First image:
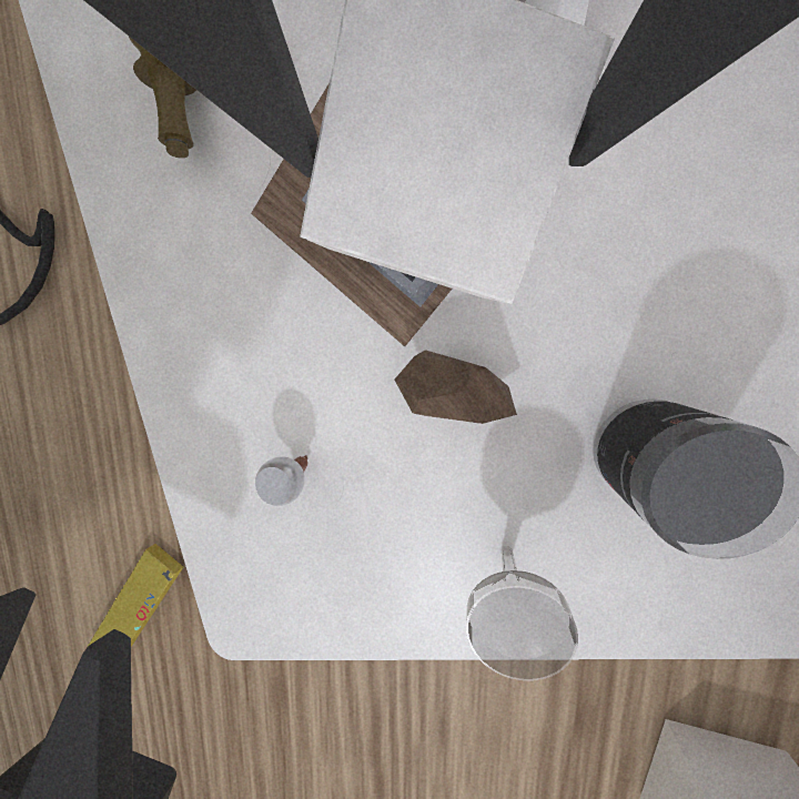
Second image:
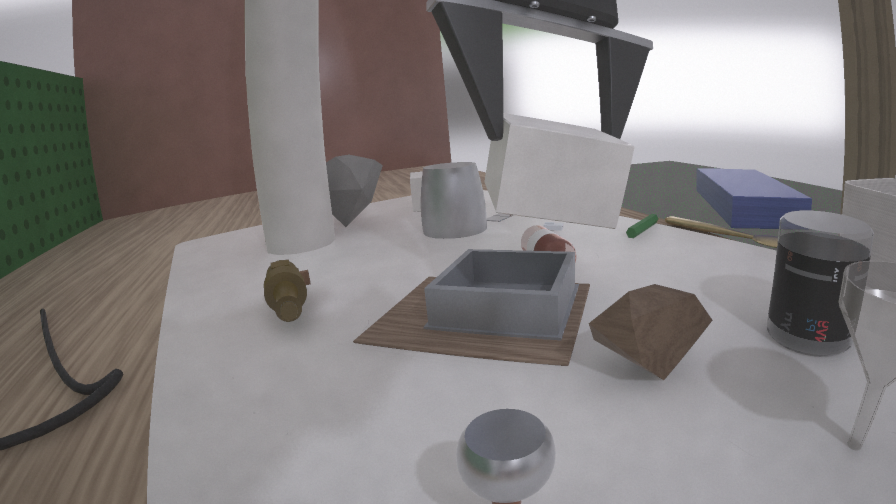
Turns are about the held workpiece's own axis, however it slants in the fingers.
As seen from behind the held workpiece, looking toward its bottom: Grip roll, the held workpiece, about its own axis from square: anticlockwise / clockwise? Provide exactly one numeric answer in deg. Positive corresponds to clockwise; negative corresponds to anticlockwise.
18
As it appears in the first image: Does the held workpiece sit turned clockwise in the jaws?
yes
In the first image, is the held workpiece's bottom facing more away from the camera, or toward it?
away
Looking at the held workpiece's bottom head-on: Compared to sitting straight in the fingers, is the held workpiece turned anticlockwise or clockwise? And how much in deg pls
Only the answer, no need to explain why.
18° anticlockwise
